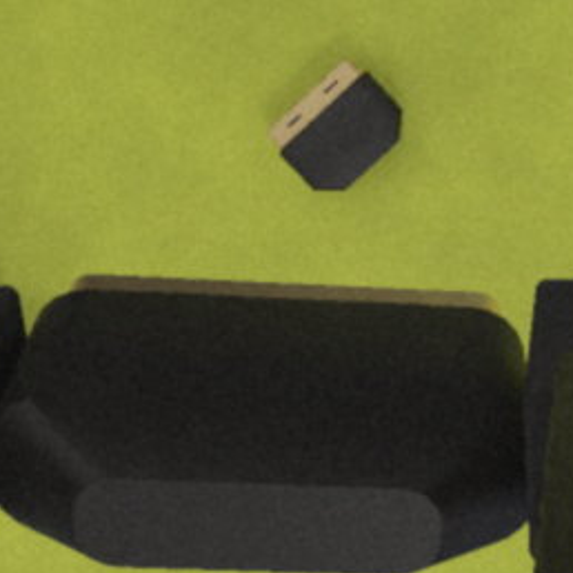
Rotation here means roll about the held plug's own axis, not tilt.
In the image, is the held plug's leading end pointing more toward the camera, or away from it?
away
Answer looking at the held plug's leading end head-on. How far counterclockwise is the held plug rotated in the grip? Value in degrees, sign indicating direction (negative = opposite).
7
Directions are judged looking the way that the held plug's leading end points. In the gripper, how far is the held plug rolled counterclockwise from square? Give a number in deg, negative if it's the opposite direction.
-7
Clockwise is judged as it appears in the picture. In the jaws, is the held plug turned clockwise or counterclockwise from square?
clockwise
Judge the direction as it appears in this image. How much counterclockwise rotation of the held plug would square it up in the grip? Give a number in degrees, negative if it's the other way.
7
